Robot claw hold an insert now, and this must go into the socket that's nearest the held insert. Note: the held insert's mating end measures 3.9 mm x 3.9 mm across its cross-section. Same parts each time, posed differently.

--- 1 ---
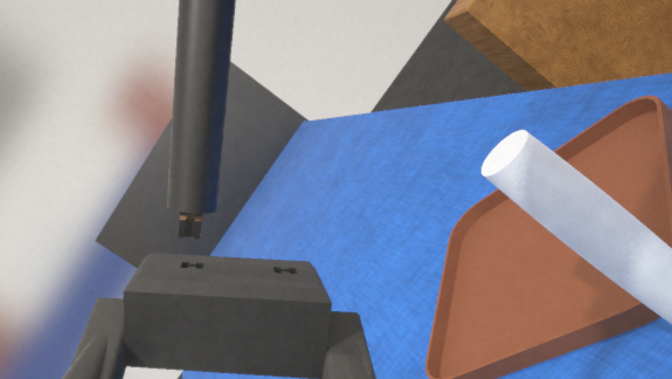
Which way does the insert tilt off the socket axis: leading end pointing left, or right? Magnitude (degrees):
Left, 2°

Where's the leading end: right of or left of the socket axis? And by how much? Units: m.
Left, 0.0007 m

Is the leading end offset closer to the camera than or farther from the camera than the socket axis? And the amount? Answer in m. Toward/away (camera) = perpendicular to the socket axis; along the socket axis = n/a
Closer, 0.0008 m

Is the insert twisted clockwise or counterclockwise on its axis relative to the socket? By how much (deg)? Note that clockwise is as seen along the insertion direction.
Counterclockwise, 1°
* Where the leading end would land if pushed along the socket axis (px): (188, 266)

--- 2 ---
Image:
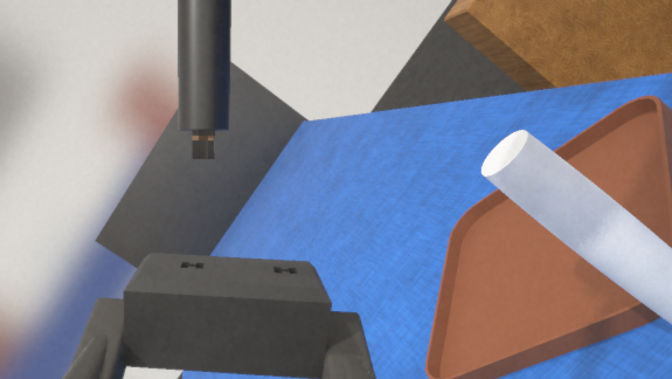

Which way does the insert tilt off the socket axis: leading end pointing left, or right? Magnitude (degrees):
Right, 2°

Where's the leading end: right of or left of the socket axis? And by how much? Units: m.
Right, 0.0013 m

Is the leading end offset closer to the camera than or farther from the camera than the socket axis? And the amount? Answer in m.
Farther, 0.0025 m

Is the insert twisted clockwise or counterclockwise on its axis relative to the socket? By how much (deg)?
Counterclockwise, 1°
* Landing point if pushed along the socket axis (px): (199, 262)
